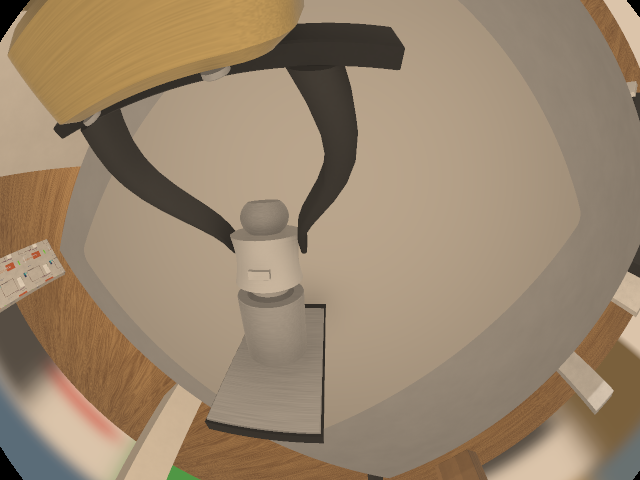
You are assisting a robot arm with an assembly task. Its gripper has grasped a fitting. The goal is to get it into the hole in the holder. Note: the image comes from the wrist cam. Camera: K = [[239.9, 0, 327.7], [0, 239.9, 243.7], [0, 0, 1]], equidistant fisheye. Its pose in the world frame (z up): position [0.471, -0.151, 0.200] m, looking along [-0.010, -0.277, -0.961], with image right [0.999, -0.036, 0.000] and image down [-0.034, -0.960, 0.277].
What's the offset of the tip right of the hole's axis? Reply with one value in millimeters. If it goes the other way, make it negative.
+0.2
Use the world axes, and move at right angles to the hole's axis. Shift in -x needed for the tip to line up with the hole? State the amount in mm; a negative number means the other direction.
+0.2
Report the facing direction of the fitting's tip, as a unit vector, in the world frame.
[-0.03, -1.00, 0.00]
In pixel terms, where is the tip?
[270, 288]
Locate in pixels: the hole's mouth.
[270, 291]
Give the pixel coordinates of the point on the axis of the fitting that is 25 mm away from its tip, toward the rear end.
[266, 248]
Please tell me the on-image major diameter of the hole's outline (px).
43 px
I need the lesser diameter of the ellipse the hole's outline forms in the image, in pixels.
20 px
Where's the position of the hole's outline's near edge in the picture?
[271, 301]
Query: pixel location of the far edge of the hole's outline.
[269, 282]
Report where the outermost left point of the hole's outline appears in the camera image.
[249, 293]
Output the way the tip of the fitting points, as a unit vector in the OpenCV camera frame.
[0.01, 0.96, 0.28]
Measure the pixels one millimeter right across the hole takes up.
1.6
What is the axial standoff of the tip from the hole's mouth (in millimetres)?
2.3 mm
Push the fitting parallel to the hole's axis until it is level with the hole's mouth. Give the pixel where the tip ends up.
[270, 291]
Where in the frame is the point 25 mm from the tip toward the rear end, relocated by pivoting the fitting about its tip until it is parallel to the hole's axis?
[267, 248]
